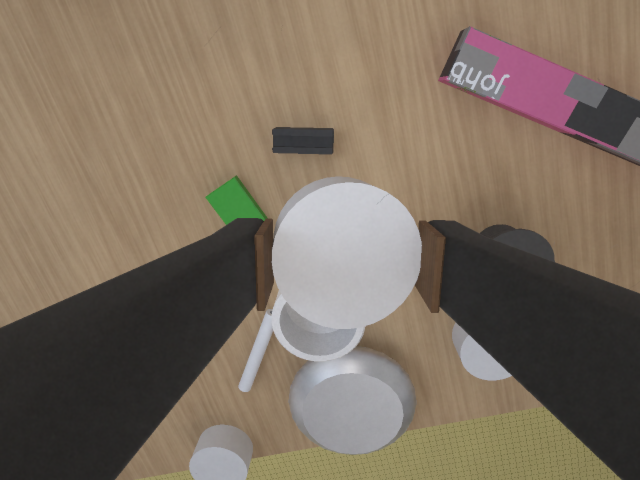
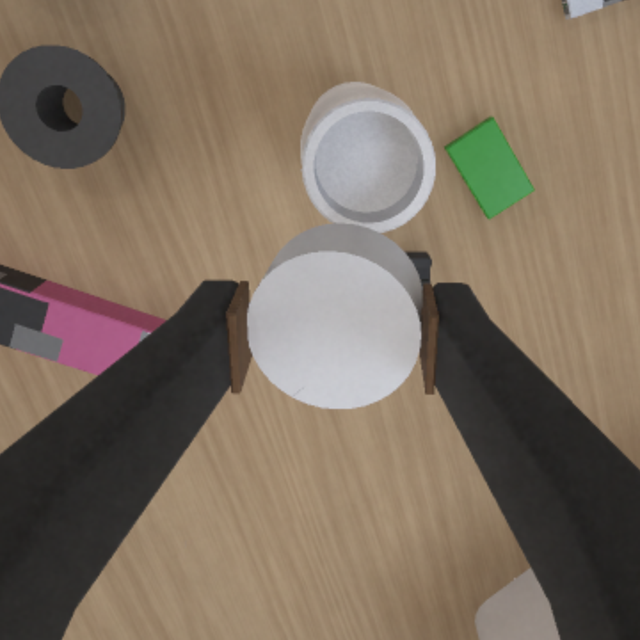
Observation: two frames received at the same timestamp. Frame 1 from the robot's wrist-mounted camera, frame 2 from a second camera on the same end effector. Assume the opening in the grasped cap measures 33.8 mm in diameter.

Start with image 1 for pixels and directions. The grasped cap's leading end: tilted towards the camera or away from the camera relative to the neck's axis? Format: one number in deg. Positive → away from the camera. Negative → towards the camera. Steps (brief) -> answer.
Leading end at [338, 241]
10 mm back along its center line: [342, 249]
If it were straight, that would be at [337, 253]
The difference has a component of 4.1 px towards the camera
At about 3.36 px/mm, that's 4.1 / 3.36 = 1.2 mm
Its tail end leans asin(1.2 / 10) = 7° that way, so its leading end points away from the camera
=> 7
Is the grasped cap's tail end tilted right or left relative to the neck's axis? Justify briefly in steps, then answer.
Leading end at [338, 241]
10 mm back along its center line: [342, 249]
If it were straight, that would be at [337, 253]
The difference has a component of 4.8 px right
At about 3.61 px/mm, that's 4.8 / 3.61 = 1.3 mm
Its tail end leans asin(1.3 / 10) = 7° that way, so its leading end points left
=> right
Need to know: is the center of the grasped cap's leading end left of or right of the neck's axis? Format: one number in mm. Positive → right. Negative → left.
4.3
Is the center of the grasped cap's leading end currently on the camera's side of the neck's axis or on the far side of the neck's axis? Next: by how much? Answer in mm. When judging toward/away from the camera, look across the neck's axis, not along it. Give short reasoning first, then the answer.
Leading end at [338, 241], neck at [318, 322]
Gap along the axis ≈ 4.5 mm
Pushed straight on, it lands at [338, 236]
Its miss has a component of 87.5 px towards the camera
Scale that way ≈ 2.8 px/mm
Offset = 87.5 / 2.8 = 31.3 mm
=> camera's side, 31.3 mm
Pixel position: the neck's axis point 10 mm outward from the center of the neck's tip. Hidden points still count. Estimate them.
[316, 339]
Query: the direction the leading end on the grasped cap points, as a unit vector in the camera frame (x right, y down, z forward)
[-0.09, -0.23, 0.97]
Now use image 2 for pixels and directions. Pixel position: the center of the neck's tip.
[369, 168]
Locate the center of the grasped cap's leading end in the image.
[344, 298]
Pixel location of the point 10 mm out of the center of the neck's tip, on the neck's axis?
[371, 174]
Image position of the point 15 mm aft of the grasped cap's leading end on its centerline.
[335, 325]
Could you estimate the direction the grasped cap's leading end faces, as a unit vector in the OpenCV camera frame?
[0.07, -0.43, 0.90]
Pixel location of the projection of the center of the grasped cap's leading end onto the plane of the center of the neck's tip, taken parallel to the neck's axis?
[343, 293]
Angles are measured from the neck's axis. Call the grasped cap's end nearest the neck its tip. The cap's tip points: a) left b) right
b
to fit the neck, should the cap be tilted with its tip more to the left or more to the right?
left
